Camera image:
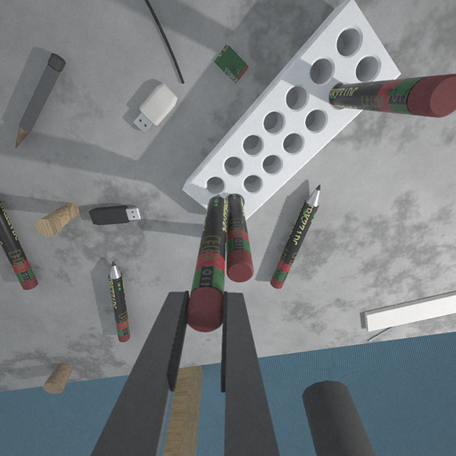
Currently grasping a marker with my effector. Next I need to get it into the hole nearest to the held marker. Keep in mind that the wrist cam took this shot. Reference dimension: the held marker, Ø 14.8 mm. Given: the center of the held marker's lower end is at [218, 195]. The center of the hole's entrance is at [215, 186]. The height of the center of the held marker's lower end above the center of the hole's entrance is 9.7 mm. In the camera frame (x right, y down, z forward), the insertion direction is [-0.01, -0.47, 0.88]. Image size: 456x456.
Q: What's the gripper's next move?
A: Swing the marker's back end 3° closer to the camera, pivoting on its leading end. Shift the marker 4 mm left and 4 mm closer to the camera. Then push it straight in.
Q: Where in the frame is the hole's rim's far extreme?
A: [214, 194]
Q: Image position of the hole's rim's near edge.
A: [215, 177]
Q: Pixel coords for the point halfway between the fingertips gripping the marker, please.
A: [206, 298]
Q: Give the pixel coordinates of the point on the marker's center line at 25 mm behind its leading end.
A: [217, 208]
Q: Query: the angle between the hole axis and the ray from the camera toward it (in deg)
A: 19
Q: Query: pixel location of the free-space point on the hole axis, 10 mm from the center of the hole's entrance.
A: [214, 189]
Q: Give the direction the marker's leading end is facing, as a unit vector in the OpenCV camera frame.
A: [0.01, -0.51, 0.86]
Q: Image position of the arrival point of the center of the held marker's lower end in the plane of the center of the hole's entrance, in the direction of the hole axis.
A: [218, 191]
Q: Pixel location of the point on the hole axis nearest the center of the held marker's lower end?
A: [214, 189]
